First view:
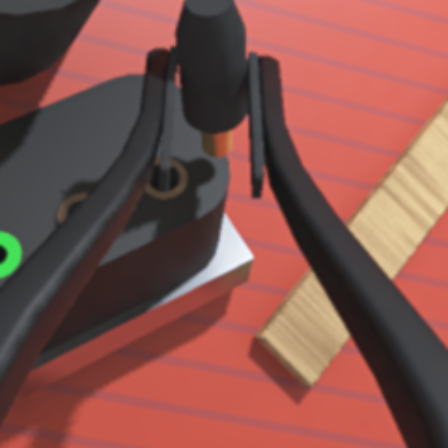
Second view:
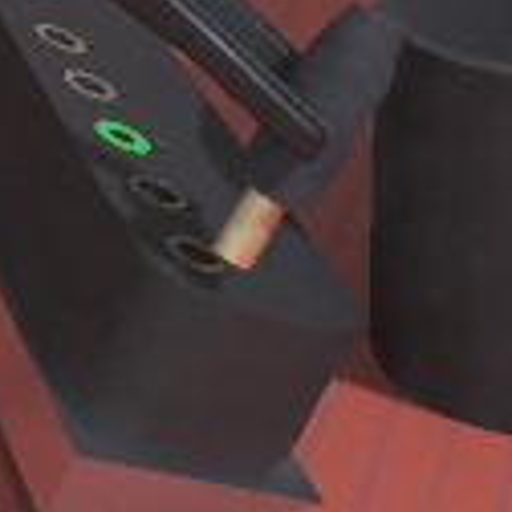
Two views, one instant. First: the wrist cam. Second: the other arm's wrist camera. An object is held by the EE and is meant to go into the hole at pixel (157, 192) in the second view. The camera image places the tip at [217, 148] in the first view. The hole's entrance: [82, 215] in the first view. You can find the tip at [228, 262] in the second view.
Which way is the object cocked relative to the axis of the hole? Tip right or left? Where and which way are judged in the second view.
left
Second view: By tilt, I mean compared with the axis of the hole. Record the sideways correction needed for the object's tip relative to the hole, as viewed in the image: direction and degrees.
Right, 5°
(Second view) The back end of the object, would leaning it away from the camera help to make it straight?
No
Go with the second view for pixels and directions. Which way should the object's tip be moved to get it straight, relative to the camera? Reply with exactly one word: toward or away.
away
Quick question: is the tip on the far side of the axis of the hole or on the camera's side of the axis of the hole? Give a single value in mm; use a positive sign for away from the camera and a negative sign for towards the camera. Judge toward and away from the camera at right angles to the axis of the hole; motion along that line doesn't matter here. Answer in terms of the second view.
-23.2
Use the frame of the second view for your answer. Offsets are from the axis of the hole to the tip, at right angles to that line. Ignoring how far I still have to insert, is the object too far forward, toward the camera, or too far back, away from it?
It's too far forward.
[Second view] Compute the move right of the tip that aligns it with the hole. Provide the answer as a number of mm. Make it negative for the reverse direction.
-12.4
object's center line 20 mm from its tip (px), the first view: [212, 72]
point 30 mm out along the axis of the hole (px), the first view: [75, 116]
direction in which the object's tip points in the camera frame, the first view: [0.08, 0.70, 0.71]
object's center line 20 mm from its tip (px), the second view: [310, 129]
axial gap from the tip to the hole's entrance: 4.7 mm
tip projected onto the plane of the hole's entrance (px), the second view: [212, 292]
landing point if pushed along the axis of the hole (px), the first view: [215, 162]
